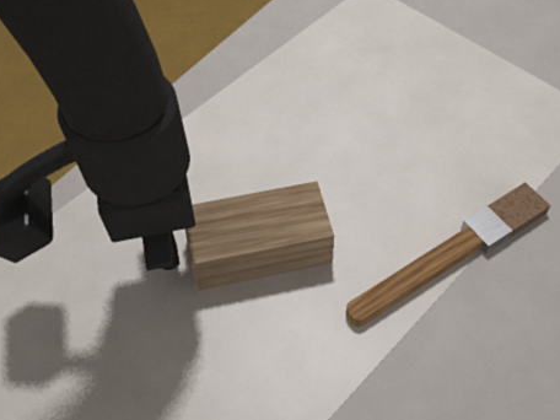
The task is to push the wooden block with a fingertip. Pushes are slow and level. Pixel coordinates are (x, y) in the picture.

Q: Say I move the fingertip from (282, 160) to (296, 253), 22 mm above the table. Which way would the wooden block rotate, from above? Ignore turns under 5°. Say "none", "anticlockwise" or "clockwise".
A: clockwise
